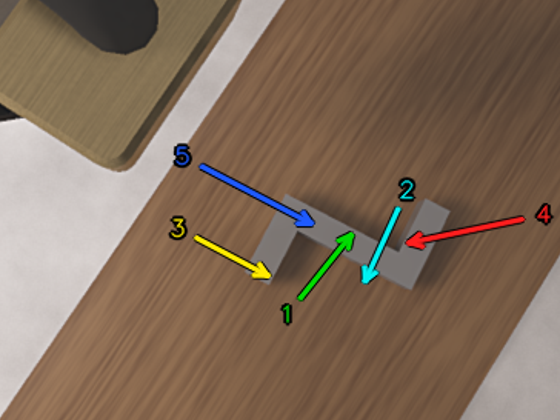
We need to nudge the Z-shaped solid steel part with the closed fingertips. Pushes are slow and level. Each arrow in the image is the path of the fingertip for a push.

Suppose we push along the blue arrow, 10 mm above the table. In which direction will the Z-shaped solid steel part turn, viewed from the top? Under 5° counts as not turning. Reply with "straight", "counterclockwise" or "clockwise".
straight
